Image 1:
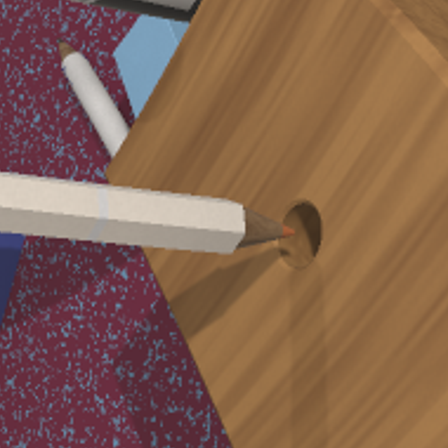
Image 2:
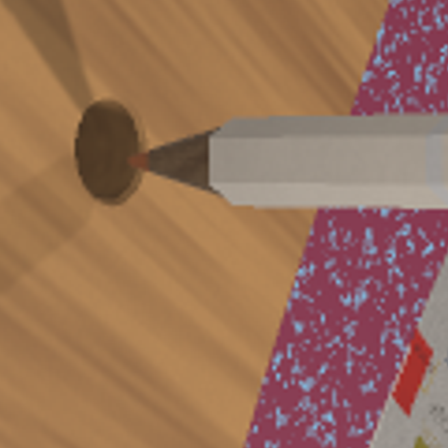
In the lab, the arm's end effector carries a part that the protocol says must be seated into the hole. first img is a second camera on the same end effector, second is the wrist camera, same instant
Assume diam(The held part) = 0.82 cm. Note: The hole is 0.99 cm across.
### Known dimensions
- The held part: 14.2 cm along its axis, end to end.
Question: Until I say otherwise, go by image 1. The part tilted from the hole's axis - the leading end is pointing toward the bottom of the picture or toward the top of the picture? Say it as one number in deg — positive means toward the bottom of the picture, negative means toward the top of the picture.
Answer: -1.4
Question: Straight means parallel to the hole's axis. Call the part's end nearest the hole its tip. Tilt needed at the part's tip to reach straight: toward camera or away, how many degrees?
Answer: Away, 1.6°
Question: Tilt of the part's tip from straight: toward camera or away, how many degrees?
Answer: Toward, 1.6°
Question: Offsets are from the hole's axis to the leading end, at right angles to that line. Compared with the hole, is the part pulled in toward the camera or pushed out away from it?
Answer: Pulled in
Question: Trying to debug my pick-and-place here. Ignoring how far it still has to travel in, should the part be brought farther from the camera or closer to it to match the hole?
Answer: Farther
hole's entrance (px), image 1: (297, 235)
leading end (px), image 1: (292, 232)
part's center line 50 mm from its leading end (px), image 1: (22, 203)
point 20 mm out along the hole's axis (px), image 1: (205, 222)
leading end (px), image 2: (130, 161)
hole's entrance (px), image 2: (111, 149)
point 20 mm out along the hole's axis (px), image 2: (267, 154)
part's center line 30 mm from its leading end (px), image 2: (370, 161)
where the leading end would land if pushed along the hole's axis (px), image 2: (114, 160)
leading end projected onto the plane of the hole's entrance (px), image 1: (302, 234)
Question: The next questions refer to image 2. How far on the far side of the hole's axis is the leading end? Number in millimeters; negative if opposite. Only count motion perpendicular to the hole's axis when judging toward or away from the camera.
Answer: 0
